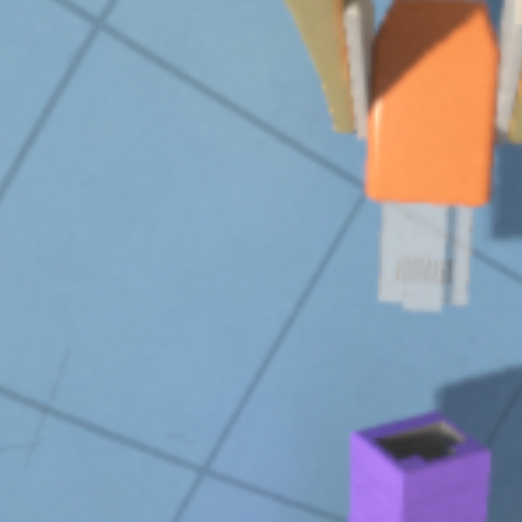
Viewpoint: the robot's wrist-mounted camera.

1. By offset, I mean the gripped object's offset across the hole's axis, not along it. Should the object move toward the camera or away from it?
away
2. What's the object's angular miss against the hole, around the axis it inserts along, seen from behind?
34 degrees clockwise
